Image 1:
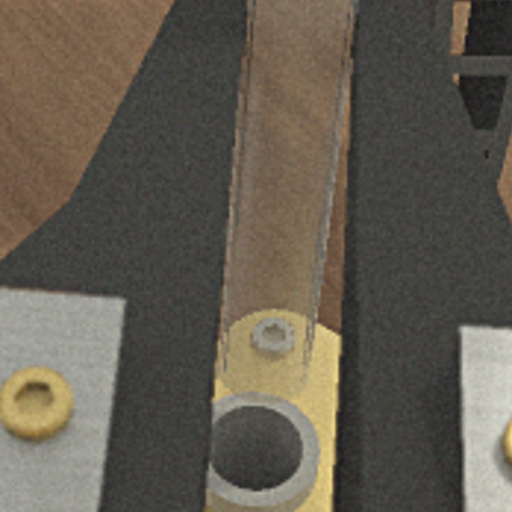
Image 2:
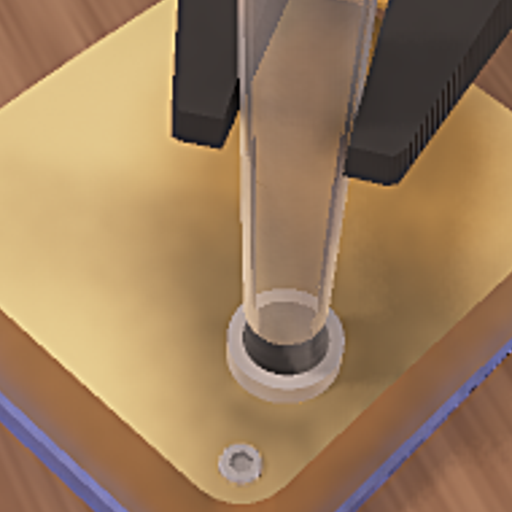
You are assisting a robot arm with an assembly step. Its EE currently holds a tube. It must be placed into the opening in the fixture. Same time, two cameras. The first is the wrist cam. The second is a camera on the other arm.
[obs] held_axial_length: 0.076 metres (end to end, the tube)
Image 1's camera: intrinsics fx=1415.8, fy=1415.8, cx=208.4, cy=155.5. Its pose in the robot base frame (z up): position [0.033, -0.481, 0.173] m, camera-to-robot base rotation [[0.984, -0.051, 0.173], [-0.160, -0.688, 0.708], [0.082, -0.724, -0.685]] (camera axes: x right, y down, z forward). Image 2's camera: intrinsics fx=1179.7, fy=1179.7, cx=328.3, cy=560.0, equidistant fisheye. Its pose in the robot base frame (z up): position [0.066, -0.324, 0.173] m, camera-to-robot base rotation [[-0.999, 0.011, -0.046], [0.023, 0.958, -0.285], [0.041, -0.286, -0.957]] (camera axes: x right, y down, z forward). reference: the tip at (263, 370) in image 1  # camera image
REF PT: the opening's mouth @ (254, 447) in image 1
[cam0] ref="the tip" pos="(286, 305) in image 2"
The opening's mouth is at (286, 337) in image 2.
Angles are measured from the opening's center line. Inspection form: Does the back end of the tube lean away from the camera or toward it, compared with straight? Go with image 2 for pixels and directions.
The back end leans 10° toward the camera.
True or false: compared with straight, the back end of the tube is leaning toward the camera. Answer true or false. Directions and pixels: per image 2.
true
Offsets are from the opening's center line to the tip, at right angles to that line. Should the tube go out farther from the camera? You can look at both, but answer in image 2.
Yes
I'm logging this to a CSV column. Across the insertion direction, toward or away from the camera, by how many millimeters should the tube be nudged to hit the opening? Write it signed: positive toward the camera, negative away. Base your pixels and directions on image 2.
-2.6
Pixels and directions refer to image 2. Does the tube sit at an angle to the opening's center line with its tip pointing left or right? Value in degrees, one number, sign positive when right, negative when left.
+1
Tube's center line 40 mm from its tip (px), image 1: (295, 59)
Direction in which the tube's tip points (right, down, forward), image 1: [-0.05, 0.80, 0.60]
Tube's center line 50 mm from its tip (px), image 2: (303, 60)
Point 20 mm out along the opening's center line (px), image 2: (298, 245)
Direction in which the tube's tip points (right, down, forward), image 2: [-0.06, 0.18, 0.98]
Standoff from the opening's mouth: 11.4 mm
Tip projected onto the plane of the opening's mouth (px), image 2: (279, 355)
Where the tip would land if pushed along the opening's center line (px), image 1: (257, 426)
